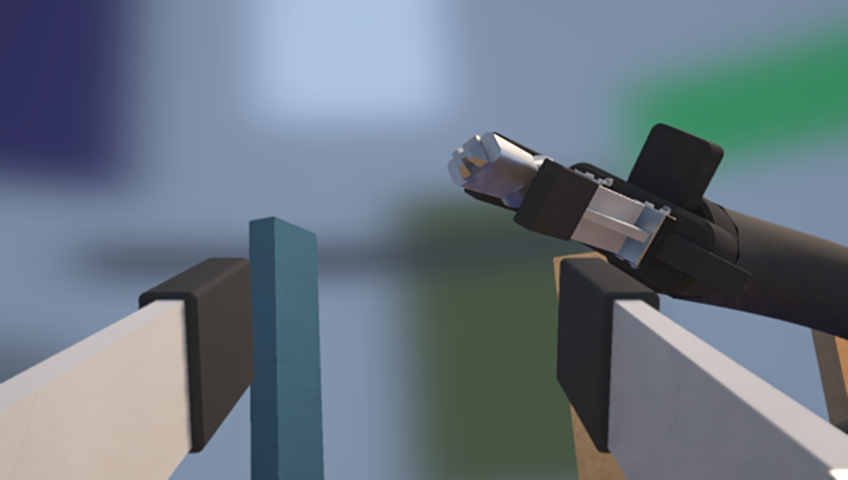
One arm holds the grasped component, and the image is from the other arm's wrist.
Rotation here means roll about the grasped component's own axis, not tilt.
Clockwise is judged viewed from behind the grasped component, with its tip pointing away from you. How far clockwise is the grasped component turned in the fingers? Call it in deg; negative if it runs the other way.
-31.5
